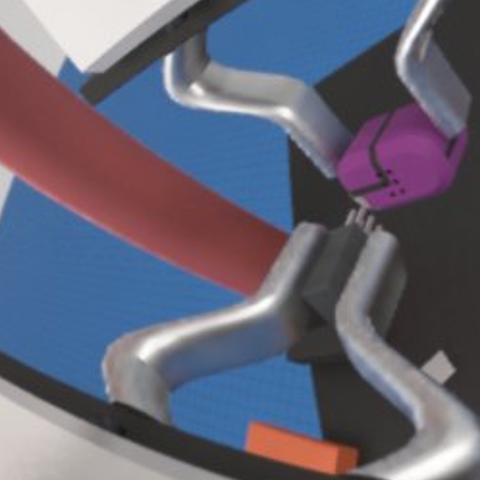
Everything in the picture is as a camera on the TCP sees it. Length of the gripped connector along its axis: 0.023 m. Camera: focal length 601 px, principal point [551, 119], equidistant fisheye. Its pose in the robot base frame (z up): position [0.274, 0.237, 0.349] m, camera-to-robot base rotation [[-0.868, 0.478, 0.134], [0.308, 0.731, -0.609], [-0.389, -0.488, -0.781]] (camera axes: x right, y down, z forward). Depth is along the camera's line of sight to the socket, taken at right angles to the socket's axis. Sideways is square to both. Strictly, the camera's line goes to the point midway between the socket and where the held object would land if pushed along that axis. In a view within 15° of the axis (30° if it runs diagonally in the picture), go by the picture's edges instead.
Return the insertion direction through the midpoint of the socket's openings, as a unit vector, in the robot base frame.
[-0.22, -0.87, -0.45]
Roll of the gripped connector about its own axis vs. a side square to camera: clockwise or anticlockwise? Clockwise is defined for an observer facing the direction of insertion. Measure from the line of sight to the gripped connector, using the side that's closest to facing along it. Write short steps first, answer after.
Across its tip, its midline runs from [358, 207] to [375, 230]
Square to the camera, that would run from [353, 212] to [381, 225]
So it's rolled about 36° clockwise
So: clockwise
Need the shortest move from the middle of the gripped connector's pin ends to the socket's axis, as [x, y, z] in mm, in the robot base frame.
[-1.6, 0.4, 0.0]
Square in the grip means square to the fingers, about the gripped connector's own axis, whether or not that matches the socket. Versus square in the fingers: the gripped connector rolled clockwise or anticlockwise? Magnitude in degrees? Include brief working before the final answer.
Across its tip, its midline runs from [358, 207] to [375, 230]
Square in the fingers, that would run from [364, 206] to [369, 231]
So it's rolled about 26° anticlockwise
So: 26° anticlockwise
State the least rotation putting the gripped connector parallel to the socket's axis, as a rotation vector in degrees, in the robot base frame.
[0, 2, -4]
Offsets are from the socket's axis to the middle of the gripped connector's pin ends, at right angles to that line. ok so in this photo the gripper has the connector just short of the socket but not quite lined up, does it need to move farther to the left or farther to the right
farther to the right
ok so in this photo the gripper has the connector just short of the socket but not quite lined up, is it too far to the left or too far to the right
too far to the left
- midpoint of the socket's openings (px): [390, 183]
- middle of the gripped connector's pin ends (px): [367, 219]
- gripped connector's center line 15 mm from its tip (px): [344, 274]
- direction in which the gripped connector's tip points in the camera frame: [0.03, -0.49, 0.87]
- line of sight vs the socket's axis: 43°
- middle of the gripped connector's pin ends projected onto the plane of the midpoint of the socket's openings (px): [384, 185]
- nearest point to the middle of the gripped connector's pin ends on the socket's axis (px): [373, 217]
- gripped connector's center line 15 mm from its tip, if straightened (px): [339, 275]
